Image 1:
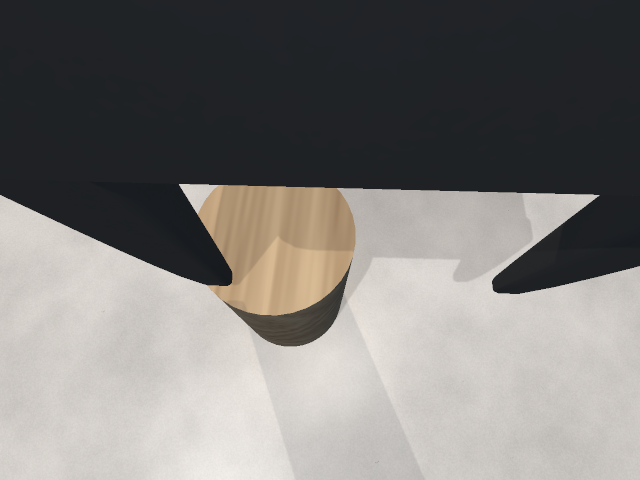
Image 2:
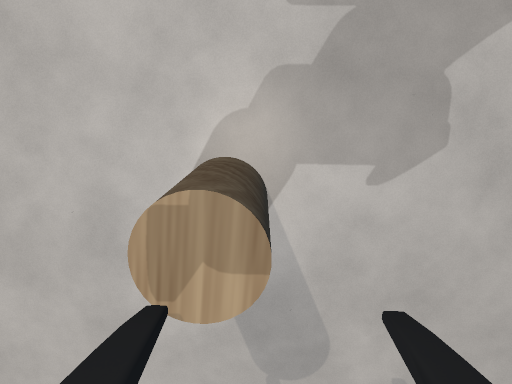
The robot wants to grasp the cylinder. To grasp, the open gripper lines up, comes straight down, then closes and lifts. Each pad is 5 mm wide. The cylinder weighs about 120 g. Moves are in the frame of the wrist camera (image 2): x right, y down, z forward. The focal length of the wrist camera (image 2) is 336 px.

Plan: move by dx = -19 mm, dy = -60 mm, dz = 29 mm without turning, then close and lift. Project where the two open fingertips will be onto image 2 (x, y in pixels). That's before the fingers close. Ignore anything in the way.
(142, 152) and (314, 156)

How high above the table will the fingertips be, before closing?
57 mm

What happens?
The fingers miss it, and close on air.

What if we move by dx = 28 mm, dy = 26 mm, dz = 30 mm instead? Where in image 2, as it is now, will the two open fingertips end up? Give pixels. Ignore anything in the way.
(248, 344) and (420, 349)

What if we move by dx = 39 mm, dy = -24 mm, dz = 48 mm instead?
(270, 228) and (423, 232)

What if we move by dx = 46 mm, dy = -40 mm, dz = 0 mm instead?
(294, 199) and (510, 204)

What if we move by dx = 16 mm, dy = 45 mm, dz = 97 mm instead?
(231, 327) and (350, 330)

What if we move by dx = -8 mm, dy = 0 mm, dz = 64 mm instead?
(184, 269) and (324, 272)

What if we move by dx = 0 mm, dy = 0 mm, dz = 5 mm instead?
(171, 305) and (377, 311)
